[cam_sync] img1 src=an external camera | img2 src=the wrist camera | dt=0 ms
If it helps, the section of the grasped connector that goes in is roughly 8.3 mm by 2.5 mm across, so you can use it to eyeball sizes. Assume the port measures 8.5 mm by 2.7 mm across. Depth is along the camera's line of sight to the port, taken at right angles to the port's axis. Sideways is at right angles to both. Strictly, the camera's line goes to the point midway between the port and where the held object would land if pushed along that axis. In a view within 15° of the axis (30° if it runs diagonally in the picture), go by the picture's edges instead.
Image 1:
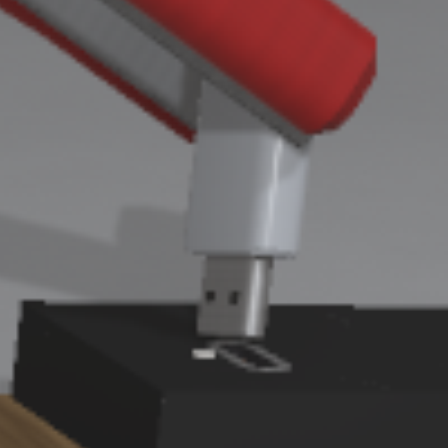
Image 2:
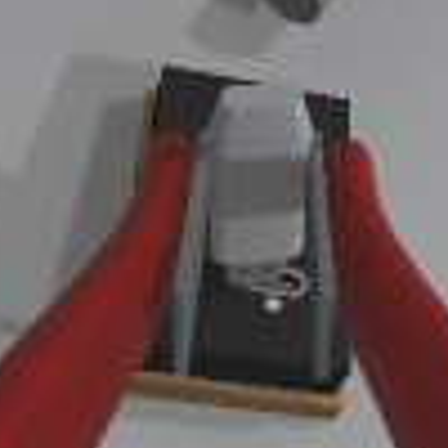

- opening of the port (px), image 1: (248, 356)
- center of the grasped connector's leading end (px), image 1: (229, 337)
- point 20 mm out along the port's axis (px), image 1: (276, 126)
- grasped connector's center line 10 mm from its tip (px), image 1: (243, 221)
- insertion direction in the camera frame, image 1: [-0.14, 0.98, 0.14]
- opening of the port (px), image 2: (273, 279)
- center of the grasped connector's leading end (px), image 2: (254, 277)
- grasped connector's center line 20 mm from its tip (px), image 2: (258, 190)
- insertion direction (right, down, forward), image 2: [-0.28, 0.61, 0.74]
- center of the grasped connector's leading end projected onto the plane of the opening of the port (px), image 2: (253, 280)
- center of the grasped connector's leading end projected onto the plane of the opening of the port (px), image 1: (228, 347)
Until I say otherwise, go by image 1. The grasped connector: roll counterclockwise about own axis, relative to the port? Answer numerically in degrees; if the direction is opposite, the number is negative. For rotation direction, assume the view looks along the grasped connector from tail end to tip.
9
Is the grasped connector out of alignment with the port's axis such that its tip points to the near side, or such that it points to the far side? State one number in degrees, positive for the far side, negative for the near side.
-14
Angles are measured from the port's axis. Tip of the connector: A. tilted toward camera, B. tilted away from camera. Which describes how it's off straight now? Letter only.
A
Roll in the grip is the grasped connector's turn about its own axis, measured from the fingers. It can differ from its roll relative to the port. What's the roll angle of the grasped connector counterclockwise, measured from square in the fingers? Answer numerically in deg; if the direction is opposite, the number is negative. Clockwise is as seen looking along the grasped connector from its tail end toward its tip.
9
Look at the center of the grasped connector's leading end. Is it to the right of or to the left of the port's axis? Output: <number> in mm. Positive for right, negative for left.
-1.8
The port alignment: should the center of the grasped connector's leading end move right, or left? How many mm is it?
1.8 mm right
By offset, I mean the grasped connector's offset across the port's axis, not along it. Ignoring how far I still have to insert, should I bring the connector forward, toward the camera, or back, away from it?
I should bring it forward.
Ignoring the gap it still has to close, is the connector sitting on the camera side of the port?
No
